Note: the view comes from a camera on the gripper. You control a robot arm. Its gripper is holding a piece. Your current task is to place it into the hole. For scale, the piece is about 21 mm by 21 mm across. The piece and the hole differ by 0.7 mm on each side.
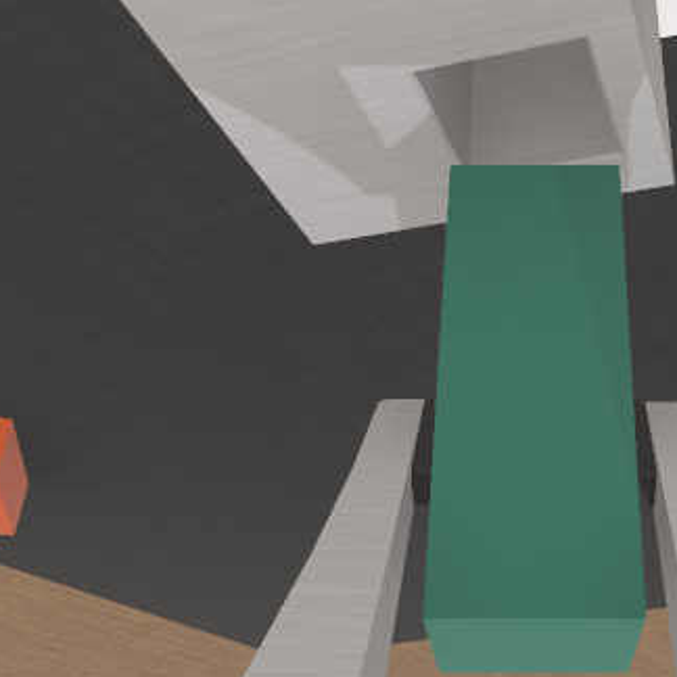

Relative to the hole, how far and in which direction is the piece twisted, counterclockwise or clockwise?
It's twisted 15° clockwise.
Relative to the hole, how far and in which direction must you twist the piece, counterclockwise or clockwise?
Twist it 15° counterclockwise.
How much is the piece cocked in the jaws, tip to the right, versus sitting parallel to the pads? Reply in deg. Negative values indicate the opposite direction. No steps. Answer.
-1
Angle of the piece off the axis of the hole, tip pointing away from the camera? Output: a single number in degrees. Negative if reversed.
1
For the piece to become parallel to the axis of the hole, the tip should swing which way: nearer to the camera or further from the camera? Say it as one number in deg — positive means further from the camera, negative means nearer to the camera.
-1
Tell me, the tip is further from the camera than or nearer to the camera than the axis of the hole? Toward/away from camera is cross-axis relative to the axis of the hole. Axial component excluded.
Further
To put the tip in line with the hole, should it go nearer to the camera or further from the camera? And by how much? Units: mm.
6.0 mm nearer
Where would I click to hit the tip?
(534, 217)
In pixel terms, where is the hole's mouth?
(522, 117)
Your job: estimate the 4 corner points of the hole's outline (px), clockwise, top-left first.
(413, 74), (585, 40), (620, 155), (468, 181)
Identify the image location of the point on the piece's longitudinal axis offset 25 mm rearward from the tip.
(534, 382)
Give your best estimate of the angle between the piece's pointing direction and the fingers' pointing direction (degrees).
31
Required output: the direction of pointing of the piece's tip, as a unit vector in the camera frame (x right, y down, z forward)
[0.00, -0.84, 0.55]
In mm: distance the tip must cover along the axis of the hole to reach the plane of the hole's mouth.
12.2 mm
